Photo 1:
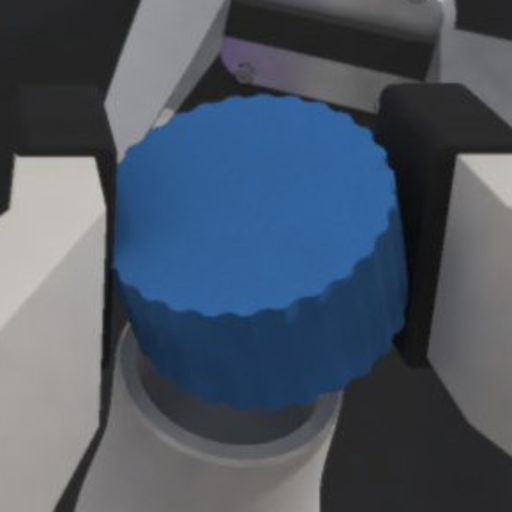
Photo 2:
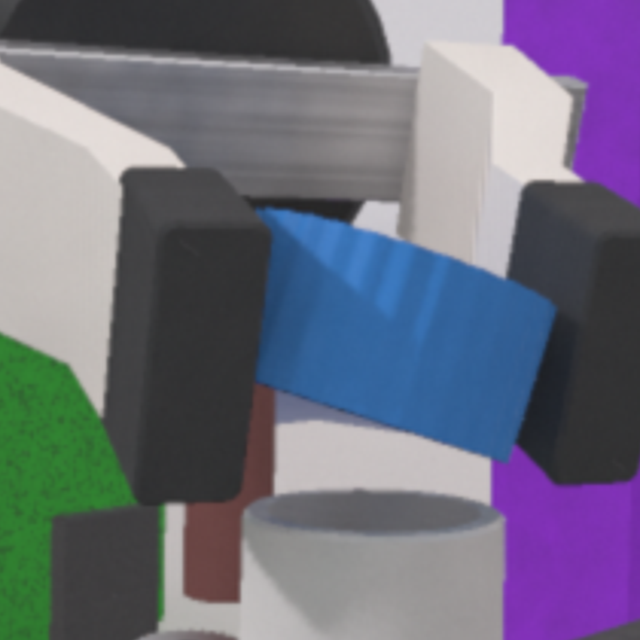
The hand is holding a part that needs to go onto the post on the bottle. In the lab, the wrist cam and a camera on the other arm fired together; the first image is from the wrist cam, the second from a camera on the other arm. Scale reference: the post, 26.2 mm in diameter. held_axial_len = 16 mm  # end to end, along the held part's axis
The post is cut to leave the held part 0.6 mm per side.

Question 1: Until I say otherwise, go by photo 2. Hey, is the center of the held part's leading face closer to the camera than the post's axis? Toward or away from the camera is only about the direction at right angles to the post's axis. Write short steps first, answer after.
Photo 2: lower end at (355, 414), post at (374, 510)
Photo 1: lower end at (264, 290), post at (228, 365)
Let g be the gap along the axis, d the offset away from photo 2's camera, and s the offset to the right in photo 2
s ≈ -2.1 mm
In photo 2 it looks 9.2 mm out along the axis: 0.98 g + 0.19 d = 9.2
In photo 1 it looks 9.1 mm out along the axis: 0.64 g - 0.77 d + 0.04 s = 9.1
Solving: g = 10.1 mm, d = -3.6 mm
Answer: yes
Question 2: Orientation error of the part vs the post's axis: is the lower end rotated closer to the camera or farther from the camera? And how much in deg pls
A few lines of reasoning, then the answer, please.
If it were straight, the part would be seen about 83° from end-on
It's seen about 91° from end-on
Its rear end leans 91 - 83 = 8° farther from the camera, so its lower end points closer to the camera
Answer: 8° closer
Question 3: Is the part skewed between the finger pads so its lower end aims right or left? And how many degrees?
18° left
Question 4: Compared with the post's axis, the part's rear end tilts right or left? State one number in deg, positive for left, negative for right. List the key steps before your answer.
Lower end at (355, 414)
10 mm back along its center line: (386, 317)
If it were straight, that would be at (357, 312)
The difference has a component of 29.4 px right
At about 10.24 px/mm, that's 29.4 / 10.24 = 2.9 mm
Its rear end leans asin(2.9 / 10) = 17° that way, so its lower end points left
Answer: -17
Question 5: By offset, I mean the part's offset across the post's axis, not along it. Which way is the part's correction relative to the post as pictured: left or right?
Right
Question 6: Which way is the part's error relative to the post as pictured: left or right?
Left
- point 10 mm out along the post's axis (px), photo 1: (240, 308)
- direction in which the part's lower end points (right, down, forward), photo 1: [0.31, 0.73, 0.61]
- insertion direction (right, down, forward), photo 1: [-0.01, 0.79, 0.62]
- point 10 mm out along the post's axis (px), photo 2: (376, 410)
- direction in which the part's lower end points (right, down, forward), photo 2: [-0.31, 0.95, -0.10]
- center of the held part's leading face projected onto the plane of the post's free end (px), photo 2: (352, 516)
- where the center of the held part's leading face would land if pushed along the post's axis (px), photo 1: (252, 347)
